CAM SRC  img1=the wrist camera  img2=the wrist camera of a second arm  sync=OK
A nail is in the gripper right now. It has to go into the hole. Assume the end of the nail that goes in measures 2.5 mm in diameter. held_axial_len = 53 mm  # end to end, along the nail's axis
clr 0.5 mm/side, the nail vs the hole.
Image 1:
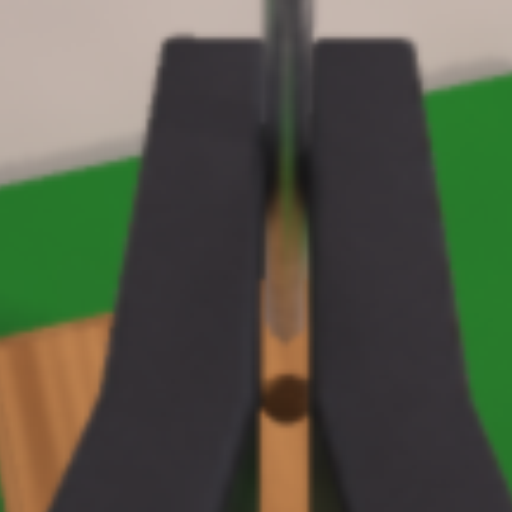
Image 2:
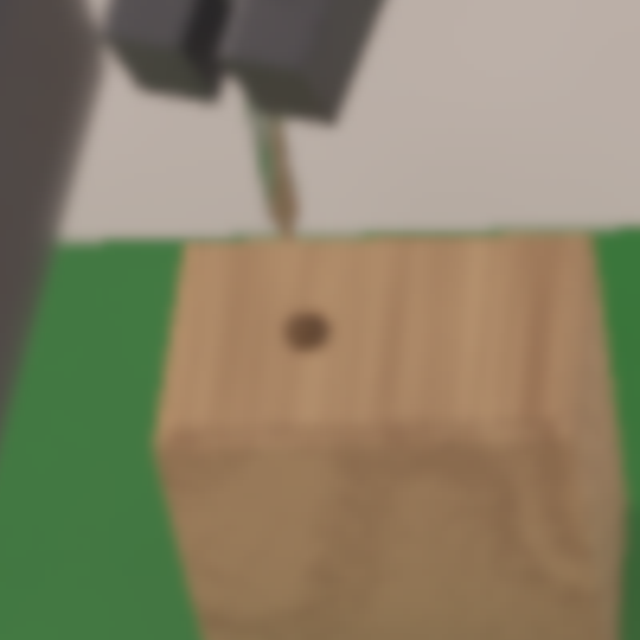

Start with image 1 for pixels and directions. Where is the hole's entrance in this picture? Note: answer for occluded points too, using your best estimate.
(285, 398)
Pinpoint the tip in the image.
(285, 341)
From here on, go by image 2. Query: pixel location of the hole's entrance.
(308, 330)
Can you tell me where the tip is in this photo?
(290, 240)
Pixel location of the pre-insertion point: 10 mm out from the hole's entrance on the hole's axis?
(290, 246)
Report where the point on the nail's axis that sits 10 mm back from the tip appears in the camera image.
(271, 152)
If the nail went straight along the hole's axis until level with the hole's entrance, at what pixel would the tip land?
(308, 330)
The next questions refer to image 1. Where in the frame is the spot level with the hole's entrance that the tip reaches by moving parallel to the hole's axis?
(285, 398)
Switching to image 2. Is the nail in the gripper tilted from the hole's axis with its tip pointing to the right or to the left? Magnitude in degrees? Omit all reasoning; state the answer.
0 degrees
